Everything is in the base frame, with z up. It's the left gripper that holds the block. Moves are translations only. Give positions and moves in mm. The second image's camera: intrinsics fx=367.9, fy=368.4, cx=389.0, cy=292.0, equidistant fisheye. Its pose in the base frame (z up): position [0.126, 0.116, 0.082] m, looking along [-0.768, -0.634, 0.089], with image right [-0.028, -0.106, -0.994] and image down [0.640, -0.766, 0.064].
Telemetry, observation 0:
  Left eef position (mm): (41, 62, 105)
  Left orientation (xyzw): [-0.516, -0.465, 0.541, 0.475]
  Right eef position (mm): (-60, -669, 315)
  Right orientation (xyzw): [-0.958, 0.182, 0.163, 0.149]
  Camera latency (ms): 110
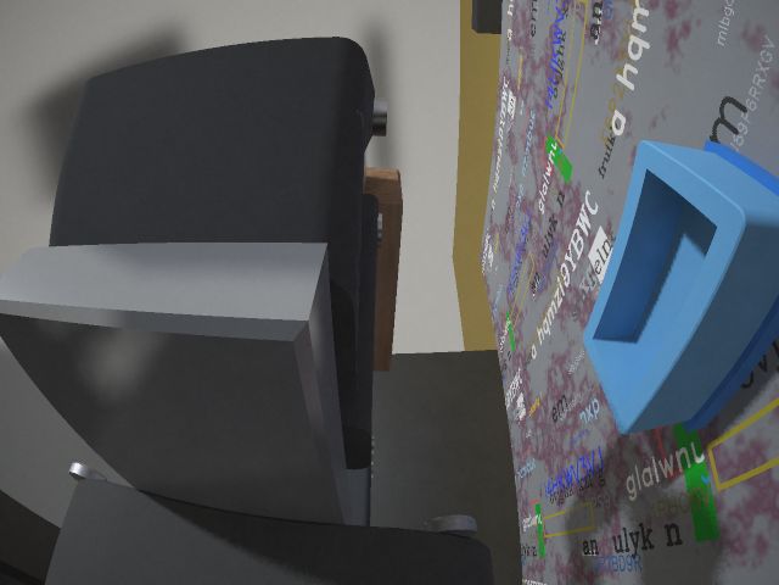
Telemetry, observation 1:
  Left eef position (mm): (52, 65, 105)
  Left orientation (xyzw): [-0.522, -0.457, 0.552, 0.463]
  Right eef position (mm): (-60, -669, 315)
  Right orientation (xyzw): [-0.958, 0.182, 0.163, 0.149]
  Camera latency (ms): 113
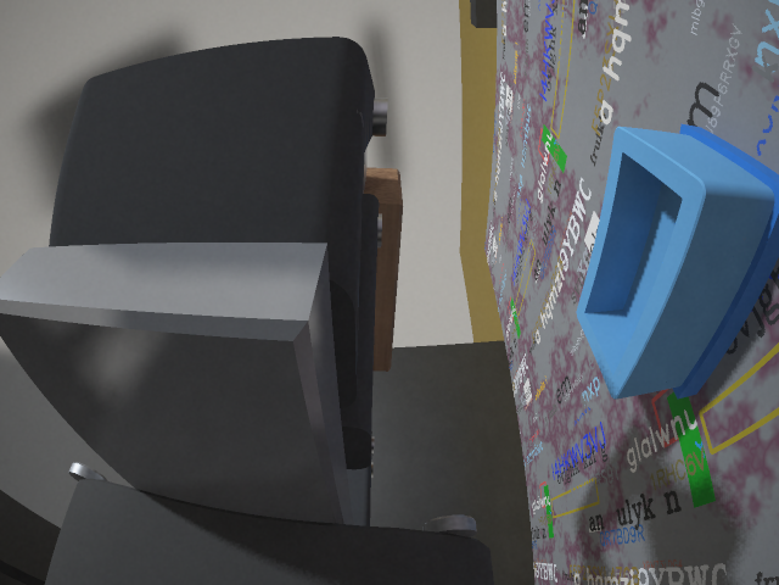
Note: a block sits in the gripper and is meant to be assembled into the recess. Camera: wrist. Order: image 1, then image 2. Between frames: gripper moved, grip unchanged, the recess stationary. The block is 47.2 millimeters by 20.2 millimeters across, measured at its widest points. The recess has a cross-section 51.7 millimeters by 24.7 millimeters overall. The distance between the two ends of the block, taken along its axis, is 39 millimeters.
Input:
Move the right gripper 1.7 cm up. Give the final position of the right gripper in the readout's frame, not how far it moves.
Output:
(-60, -669, 332)
